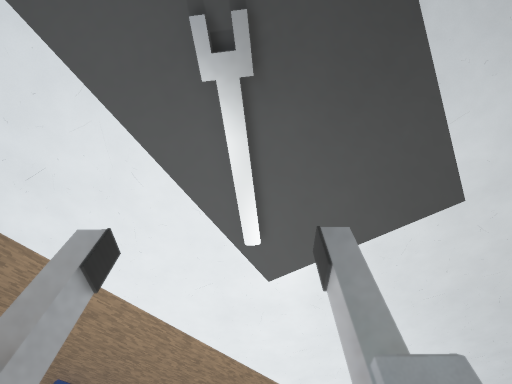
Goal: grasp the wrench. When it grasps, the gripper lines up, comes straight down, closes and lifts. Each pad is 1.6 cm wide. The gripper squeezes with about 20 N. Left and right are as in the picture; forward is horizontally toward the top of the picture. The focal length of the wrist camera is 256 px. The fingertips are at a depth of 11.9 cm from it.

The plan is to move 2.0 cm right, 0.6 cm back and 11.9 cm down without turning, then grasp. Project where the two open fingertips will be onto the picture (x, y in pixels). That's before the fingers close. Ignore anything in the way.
(203, 150) and (309, 149)

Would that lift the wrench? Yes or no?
Yes

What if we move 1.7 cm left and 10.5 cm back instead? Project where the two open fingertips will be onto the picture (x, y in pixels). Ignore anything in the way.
(136, 354) and (270, 352)

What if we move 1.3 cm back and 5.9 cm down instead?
(161, 194) and (294, 193)

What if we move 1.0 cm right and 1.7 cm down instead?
(151, 218) and (328, 216)

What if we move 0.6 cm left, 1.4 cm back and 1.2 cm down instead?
(122, 244) and (295, 243)
